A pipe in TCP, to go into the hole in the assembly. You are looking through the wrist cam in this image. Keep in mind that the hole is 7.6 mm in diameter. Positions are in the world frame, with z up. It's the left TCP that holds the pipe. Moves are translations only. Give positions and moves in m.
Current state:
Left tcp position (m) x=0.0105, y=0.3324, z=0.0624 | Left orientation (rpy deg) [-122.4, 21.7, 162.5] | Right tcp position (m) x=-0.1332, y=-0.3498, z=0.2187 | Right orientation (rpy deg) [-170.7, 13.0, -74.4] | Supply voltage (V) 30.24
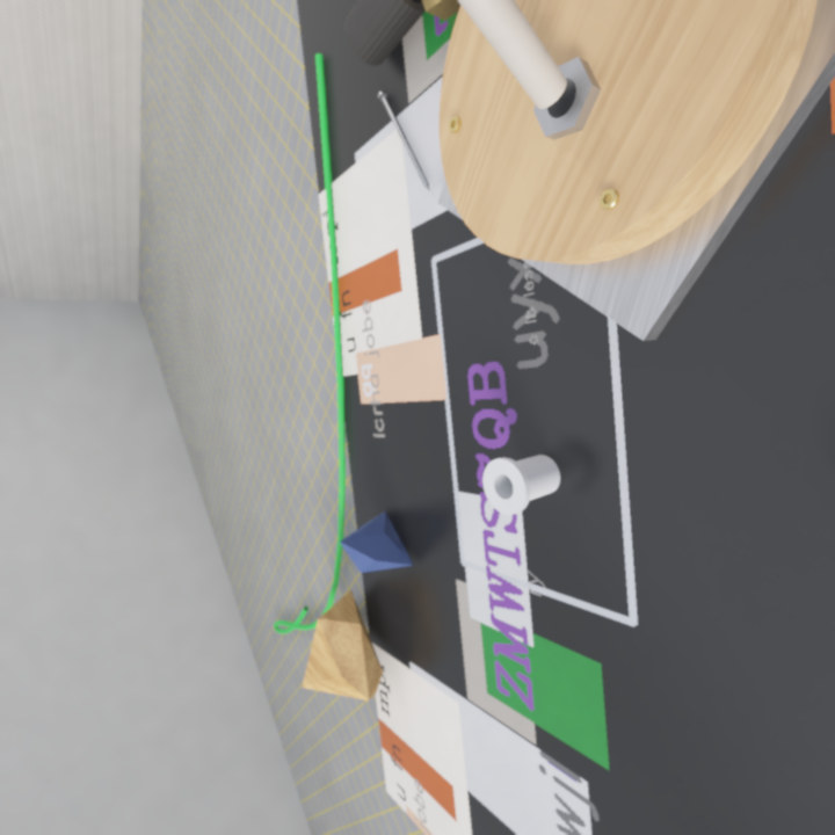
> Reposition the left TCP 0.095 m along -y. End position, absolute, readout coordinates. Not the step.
x=0.0105, y=0.2374, z=0.0624
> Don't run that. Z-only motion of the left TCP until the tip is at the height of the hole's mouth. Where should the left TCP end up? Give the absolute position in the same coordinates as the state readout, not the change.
x=0.0105, y=0.3324, z=0.0593
